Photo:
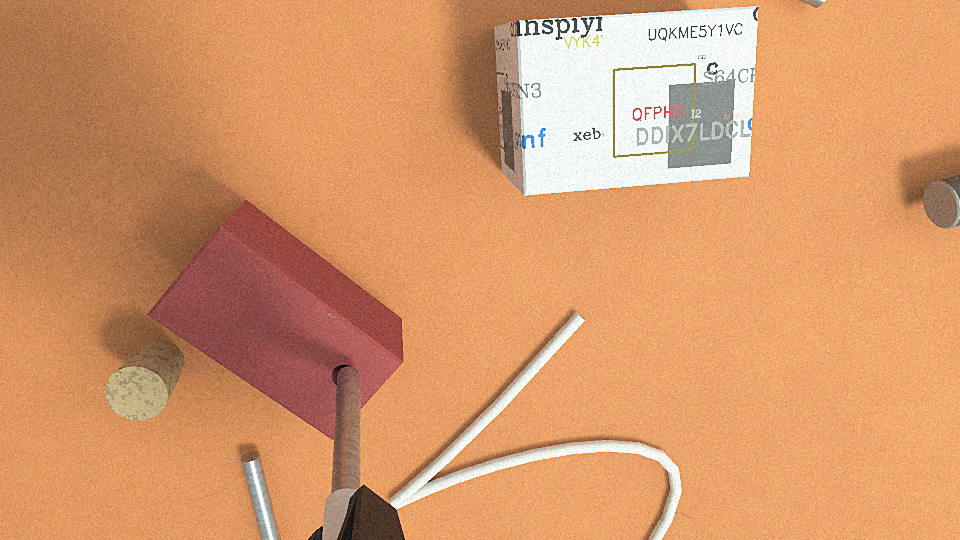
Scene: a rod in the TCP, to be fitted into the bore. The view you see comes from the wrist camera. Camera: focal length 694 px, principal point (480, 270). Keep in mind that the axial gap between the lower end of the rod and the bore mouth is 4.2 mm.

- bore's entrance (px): (344, 375)
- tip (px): (348, 376)
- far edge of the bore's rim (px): (342, 387)
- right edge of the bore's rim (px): (356, 377)
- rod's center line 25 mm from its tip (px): (347, 433)
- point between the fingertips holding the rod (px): (352, 523)
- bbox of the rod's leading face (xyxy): [337, 366, 360, 386]
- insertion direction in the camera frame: [-0.12, -0.29, 0.95]
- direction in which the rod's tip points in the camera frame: [-0.16, -0.39, 0.91]
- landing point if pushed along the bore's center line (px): (349, 369)
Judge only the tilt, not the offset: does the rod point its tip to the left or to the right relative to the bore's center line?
left
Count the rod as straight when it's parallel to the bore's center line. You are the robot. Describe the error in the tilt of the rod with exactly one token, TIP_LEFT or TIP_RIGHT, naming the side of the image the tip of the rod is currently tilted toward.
TIP_LEFT
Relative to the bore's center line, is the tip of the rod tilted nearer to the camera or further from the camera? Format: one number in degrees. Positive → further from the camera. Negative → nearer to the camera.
-6
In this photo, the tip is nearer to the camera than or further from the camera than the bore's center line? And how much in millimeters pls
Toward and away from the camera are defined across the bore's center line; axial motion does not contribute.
2 mm nearer
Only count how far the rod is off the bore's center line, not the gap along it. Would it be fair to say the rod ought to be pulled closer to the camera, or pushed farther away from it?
pushed
